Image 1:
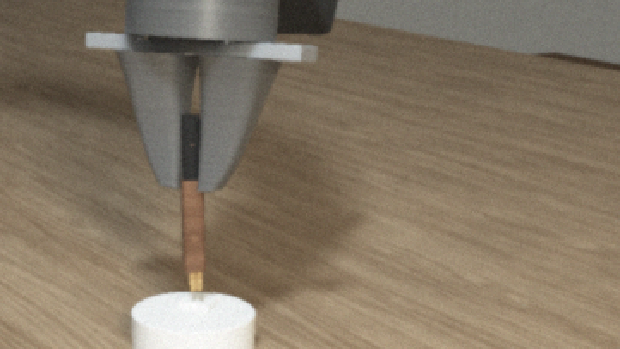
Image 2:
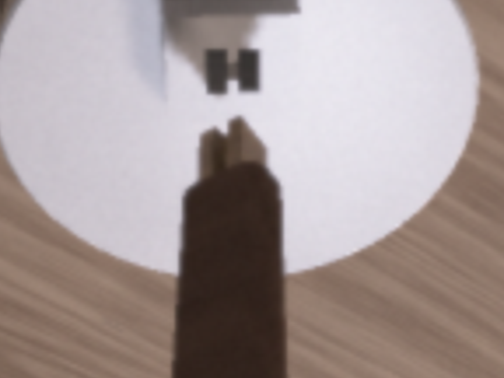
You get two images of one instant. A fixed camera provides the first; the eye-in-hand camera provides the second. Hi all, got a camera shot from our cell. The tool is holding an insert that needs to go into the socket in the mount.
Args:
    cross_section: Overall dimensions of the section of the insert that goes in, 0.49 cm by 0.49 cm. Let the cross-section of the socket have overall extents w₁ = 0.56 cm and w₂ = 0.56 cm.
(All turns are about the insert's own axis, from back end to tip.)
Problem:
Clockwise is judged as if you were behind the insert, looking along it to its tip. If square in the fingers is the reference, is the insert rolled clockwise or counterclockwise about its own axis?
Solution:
counterclockwise
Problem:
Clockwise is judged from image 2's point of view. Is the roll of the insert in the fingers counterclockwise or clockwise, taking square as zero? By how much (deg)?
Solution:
31° counterclockwise
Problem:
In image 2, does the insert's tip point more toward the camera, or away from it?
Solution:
away
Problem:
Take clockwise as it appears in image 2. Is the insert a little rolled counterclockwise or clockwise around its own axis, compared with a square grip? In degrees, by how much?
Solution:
31° counterclockwise
